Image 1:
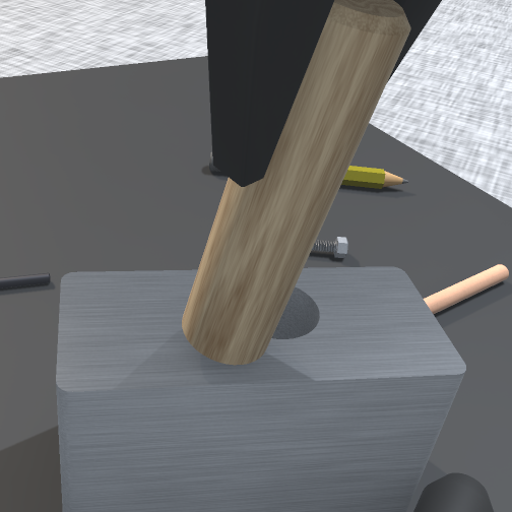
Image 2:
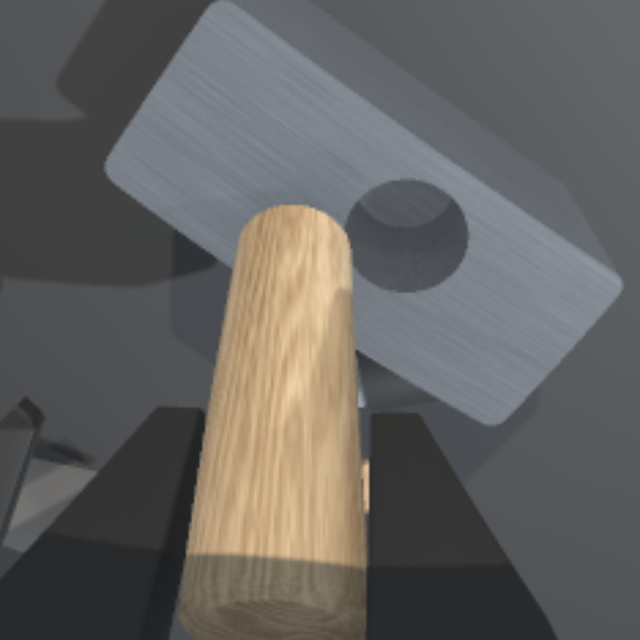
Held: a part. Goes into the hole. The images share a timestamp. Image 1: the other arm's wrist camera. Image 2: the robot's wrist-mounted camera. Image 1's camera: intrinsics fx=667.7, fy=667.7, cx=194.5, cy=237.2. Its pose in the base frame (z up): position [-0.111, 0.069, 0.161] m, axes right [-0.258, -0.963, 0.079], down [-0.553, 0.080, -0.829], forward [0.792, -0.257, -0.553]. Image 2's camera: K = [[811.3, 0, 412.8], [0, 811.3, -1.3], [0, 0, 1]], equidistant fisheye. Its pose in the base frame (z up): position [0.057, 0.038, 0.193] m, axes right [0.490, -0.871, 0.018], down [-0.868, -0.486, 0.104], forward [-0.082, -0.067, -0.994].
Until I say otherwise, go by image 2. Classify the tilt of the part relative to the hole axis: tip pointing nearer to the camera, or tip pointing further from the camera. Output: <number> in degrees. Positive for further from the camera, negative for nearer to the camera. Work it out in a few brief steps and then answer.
If it were straight, the part would be seen about 25° from end-on
It's seen about 33° from end-on
Its back end leans 33 - 25 = 8° further from the camera, so its tip points nearer to the camera
=> -8

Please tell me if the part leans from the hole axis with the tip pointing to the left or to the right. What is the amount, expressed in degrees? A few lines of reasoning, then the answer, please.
Tip at [294, 247]
50 mm back along its center line: [282, 449]
If it were straight, that would be at [247, 402]
The difference has a component of 38.3 px to the right
At about 7.93 px/mm, that's 38.3 / 7.93 = 4.8 mm
Its back end leans asin(4.8 / 50) = 6° that way, so its tip points to the left
=> left, 6°

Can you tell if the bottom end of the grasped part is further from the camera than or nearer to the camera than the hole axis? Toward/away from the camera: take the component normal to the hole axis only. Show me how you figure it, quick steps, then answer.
Image 2: tip at [294, 247], hole at [406, 237]
Image 1: tip at [223, 336], hole at [274, 308]
Let g be the gap along the axis, d the offset away from image 2's camera, and s the offset to the right in image 2
s ≈ -19.8 mm
In image 2 it looks 1.6 mm out along the axis: 0.39 g + 0.91 d + 0.16 s = 1.6
In image 1 it looks -8.6 mm out along the axis: 0.78 g - 0.42 d + 0.46 s = -8.6
Solving: g = 2.8 mm, d = 4.0 mm
=> further
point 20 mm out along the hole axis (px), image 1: [286, 242]
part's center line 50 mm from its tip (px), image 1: [294, 151]
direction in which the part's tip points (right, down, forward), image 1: [-0.24, 0.77, 0.59]
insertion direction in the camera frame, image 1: [-0.08, 0.83, 0.55]
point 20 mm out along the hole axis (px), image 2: [407, 285]
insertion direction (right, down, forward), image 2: [-0.02, -0.10, 0.99]
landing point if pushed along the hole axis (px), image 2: [296, 241]
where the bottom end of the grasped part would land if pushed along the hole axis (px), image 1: [221, 345]

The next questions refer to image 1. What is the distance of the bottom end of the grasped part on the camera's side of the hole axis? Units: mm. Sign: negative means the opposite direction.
16.9

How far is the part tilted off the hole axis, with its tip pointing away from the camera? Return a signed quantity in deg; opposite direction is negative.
2

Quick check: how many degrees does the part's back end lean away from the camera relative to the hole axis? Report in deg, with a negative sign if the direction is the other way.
-2
